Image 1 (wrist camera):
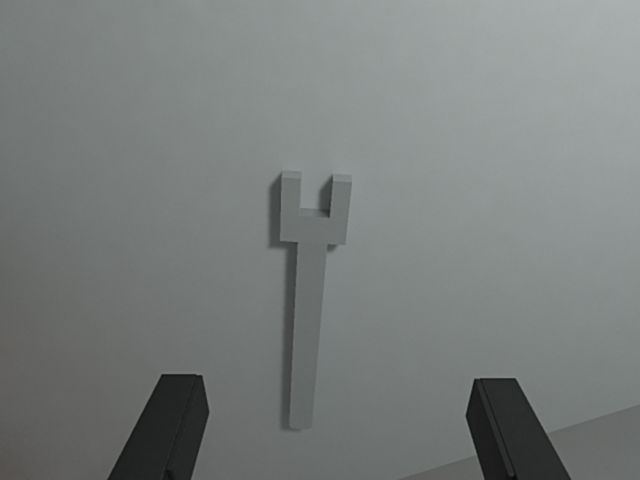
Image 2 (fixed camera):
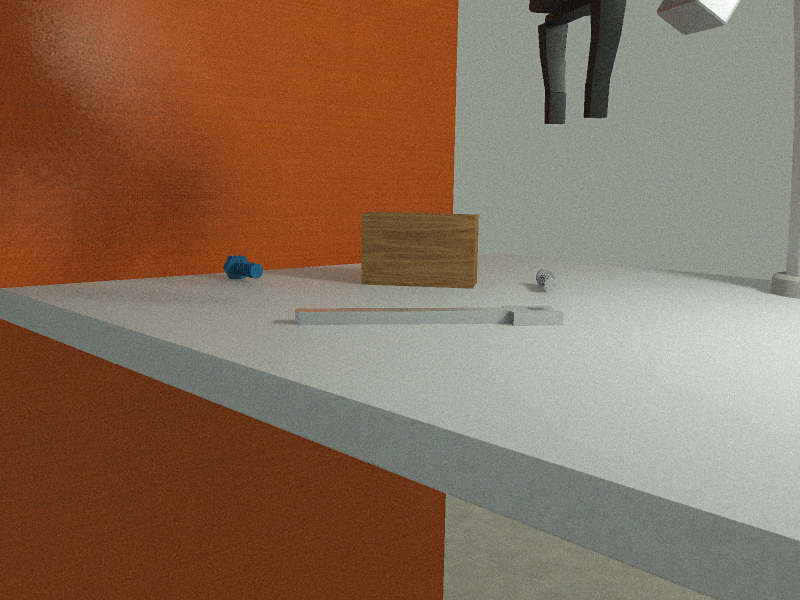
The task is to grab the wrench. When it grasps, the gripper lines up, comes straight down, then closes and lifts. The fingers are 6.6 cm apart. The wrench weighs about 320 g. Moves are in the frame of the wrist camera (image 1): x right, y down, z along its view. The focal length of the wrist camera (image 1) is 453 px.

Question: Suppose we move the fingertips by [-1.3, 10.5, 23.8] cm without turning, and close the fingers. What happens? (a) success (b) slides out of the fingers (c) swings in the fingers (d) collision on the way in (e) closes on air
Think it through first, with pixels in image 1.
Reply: Open fingertips: [267, 424] and [351, 425]
Their height above the table: 0.6 cm
Way in: clear.
The fingers overlap it by 0.4 cm from their tips.
Width at the pads: 1.6 cm
Once gripped, the pads press on it head-on.
Weight: about 320 g
Center of mass: [308, 310], 11.1 cm horizontally from the middle of where it's gripped
That's more twist than the pads can resist.
Answer: c

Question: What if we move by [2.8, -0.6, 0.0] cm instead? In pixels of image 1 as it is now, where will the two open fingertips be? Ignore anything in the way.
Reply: [317, 371] and [581, 375]

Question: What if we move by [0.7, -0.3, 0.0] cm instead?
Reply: [234, 380] and [497, 383]

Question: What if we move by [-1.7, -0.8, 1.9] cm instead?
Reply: [165, 344] and [389, 346]

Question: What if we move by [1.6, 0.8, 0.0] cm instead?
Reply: [269, 425] and [532, 428]
